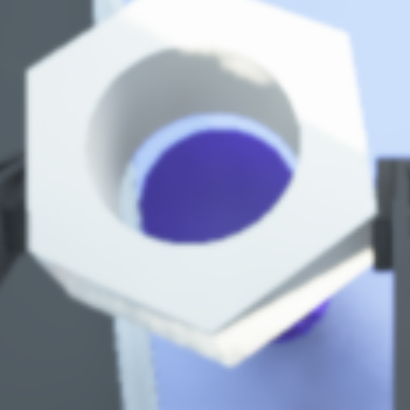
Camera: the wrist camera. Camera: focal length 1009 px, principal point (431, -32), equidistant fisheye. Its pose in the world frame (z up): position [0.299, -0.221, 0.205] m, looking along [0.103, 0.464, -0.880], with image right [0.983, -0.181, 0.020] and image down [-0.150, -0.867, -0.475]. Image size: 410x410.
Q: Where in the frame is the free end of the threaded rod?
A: (217, 203)
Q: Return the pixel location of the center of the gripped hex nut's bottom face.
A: (212, 201)
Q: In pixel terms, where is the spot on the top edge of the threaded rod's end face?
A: (222, 130)
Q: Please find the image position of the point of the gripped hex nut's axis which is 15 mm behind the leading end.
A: (197, 158)
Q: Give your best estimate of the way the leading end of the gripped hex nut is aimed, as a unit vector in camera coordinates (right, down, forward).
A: [-0.08, 0.54, 0.84]
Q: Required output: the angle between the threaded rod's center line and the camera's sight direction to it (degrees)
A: 18
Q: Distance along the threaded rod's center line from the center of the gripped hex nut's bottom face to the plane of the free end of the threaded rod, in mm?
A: 8.3 mm
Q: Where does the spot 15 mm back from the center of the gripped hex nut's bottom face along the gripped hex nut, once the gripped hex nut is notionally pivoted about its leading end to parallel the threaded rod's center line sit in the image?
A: (189, 167)
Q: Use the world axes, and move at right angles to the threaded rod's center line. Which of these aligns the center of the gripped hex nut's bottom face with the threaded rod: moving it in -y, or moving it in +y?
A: +y
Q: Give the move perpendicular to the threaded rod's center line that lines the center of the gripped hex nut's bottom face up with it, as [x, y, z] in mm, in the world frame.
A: [-0.6, 2.1, 0.0]
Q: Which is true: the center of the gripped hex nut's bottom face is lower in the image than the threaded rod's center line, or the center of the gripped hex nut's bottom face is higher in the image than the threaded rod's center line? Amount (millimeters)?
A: 1.9 mm lower
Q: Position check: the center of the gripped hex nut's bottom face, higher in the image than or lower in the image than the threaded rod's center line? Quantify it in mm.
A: 1.9 mm lower
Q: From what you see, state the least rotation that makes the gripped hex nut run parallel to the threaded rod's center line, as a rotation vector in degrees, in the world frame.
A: [4, -4, 0]
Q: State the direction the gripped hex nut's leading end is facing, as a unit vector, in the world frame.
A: [-0.07, -0.06, -1.00]
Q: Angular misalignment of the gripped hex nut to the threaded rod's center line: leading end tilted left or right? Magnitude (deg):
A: 4° left
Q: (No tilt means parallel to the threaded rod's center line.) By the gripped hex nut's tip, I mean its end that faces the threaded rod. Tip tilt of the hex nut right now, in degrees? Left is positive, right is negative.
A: +4°
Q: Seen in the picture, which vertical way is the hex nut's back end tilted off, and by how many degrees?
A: Up, 4°
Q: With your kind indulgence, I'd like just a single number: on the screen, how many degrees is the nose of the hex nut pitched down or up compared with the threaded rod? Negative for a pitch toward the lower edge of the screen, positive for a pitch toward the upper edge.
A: -4°
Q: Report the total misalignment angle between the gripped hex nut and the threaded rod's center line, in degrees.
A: 6
